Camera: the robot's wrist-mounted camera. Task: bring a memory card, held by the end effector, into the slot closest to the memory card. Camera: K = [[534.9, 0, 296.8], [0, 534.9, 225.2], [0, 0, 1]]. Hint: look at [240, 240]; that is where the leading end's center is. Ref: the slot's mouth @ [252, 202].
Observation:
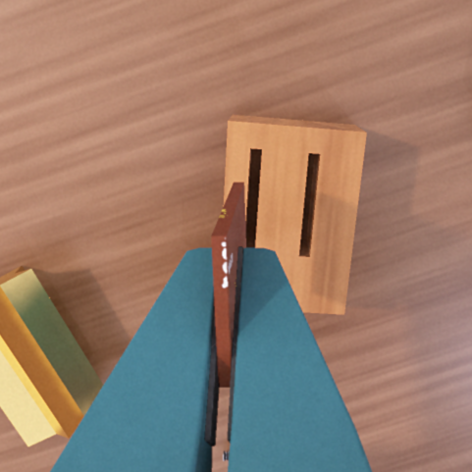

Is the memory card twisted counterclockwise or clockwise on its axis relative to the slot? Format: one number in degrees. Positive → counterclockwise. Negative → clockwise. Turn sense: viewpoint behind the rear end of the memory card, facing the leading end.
5
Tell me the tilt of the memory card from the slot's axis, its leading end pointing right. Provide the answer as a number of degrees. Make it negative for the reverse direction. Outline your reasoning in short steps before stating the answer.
Leading end at [240, 240]
30 mm back along its center line: [223, 309]
If it were straight, that would be at [231, 303]
The difference has a component of 7.4 px left
At about 6.91 px/mm, that's 7.4 / 6.91 = 1.1 mm
Its rear end leans asin(1.1 / 30) = 2° that way, so its leading end points right
So: 2
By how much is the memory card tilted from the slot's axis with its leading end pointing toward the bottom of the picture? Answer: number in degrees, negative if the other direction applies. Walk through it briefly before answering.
Leading end at [240, 240]
30 mm back along its center line: [223, 309]
If it were straight, that would be at [231, 303]
The difference has a component of 6.0 px toward the bottom of the picture
At about 6.31 px/mm, that's 6.0 / 6.31 = 1.0 mm
Its rear end leans asin(1.0 / 30) = 2° that way, so its leading end points toward the top of the picture
So: -2
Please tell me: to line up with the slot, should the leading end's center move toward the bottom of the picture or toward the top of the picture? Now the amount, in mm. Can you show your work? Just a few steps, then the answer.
Leading end at [240, 240], slot at [252, 202]
Gap along the axis ≈ 17.2 mm
Pushed straight in, it lands at [244, 217]
Its miss has a component of 15.1 px toward the bottom of the picture
Scale that way ≈ 4.23 px/mm
Offset = 15.1 / 4.23 = 3.6 mm
So: 3.6 mm up
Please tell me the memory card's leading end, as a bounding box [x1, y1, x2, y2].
[233, 181, 247, 295]
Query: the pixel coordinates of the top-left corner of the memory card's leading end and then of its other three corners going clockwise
[233, 181], [244, 181], [247, 295], [237, 295]
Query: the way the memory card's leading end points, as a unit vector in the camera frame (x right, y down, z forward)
[-0.02, -0.31, 0.95]
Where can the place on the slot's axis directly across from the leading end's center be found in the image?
[250, 223]
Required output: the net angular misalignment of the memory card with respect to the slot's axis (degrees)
3
